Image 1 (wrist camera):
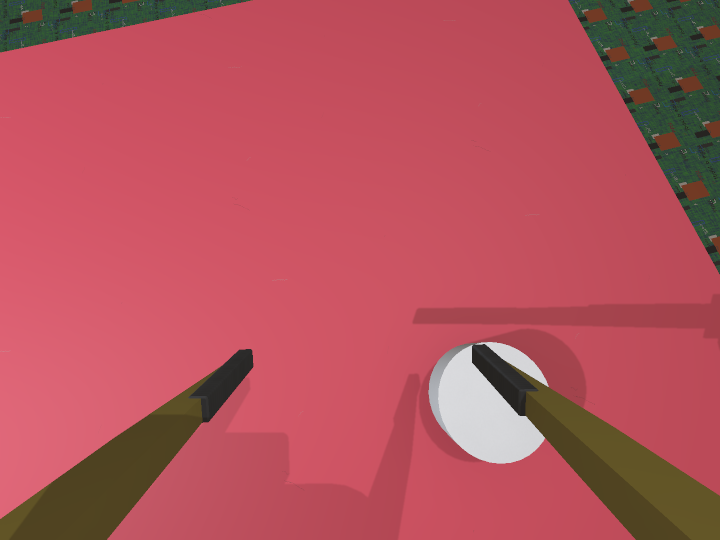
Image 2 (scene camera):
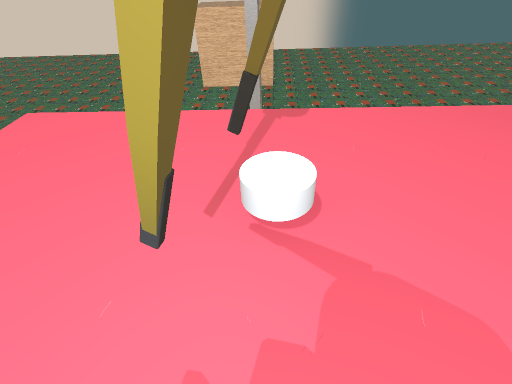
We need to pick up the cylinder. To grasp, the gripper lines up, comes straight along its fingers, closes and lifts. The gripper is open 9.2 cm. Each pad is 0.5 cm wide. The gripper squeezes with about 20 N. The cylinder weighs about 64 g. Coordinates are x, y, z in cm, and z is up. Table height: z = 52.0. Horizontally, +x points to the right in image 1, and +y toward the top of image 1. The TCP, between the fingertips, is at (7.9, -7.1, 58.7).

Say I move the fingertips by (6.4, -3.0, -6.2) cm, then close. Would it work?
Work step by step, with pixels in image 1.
Open fingertips: (392, 408) and (550, 405)
Their height above the table: 0.6 cm
Way in: clear.
The fingers overlap it by 2.1 cm from their tips.
Width at the pads: 5.9 cm
Once gripped, the pads press on it about 10° from head-on.
Weight: about 64 g
Center of mass: (486, 396)
The pads can hold that.
Answer: Yes.

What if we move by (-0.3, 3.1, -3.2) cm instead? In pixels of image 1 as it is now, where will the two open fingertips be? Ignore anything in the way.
(272, 297) and (442, 294)

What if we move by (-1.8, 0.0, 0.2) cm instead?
(209, 358) and (430, 353)

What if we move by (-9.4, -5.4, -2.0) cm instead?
(46, 483) and (253, 478)

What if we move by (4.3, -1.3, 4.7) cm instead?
(352, 414) and (695, 407)

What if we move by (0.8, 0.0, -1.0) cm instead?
(277, 357) and (481, 353)

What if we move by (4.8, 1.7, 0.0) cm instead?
(367, 318) and (580, 313)

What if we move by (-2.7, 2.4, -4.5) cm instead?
(235, 312) and (394, 309)

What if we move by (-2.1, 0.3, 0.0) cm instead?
(205, 352) and (422, 347)
